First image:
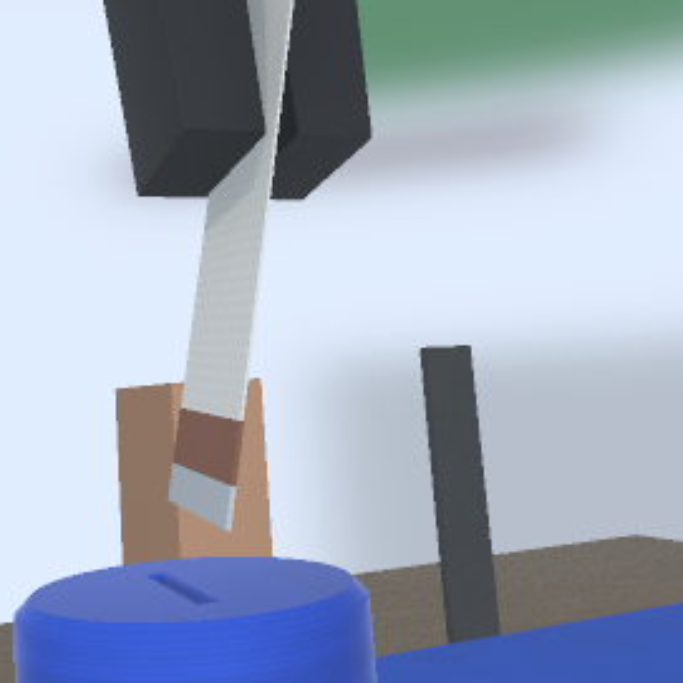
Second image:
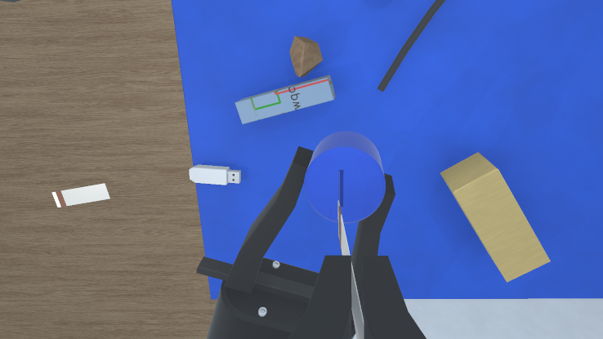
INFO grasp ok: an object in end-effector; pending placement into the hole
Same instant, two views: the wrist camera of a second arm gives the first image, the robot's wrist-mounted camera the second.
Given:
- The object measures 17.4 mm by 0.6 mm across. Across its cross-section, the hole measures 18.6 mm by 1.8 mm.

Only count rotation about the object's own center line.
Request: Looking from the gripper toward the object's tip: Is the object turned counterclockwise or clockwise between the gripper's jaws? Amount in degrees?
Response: 0°
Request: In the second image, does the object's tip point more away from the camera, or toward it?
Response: Away
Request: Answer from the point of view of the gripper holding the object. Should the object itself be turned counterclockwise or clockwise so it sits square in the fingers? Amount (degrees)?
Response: 0°
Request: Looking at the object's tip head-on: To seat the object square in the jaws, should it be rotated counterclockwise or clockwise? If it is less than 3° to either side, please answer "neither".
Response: neither
